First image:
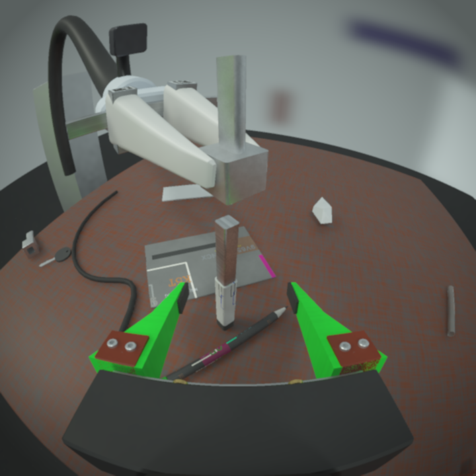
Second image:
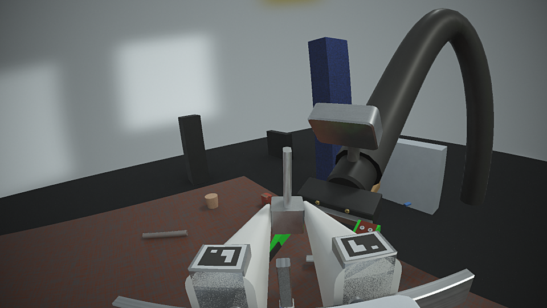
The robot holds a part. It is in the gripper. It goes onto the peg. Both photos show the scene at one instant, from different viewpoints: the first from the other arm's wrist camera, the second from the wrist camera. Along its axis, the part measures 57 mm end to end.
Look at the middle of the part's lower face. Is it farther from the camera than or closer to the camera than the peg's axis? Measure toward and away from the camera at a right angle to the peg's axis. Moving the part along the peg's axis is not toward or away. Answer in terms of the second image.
Farther
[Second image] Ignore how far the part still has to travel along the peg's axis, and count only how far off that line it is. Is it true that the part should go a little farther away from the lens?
No
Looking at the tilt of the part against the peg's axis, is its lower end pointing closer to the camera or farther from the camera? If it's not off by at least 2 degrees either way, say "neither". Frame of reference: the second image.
neither
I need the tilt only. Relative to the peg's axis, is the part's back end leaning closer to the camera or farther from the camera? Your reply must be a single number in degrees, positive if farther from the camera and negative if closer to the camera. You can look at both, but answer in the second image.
0
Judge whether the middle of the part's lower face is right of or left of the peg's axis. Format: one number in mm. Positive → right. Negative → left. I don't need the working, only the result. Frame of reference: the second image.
5.1
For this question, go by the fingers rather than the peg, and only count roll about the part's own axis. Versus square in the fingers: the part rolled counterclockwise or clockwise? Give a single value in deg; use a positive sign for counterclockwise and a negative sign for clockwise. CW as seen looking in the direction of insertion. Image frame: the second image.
-1
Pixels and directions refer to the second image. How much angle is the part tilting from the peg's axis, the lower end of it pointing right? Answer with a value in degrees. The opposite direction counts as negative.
-4
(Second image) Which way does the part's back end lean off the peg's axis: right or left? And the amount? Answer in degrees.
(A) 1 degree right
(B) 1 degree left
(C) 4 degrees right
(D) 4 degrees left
C
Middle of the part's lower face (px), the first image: (232, 187)
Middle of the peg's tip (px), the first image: (227, 221)
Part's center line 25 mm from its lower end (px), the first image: (231, 134)
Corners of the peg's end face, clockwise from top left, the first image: (214, 220), (228, 214), (240, 223), (225, 229)
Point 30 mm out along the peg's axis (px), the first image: (228, 172)
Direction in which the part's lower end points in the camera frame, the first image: [0.00, 0.75, 0.67]
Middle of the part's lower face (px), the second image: (287, 225)
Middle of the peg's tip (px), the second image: (283, 262)
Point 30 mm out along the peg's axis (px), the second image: (280, 230)
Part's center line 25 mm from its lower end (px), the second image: (287, 195)
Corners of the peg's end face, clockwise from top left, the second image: (276, 258), (289, 257), (290, 266), (276, 267)
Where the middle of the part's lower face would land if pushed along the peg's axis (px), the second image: (289, 254)
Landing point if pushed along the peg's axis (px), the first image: (230, 233)
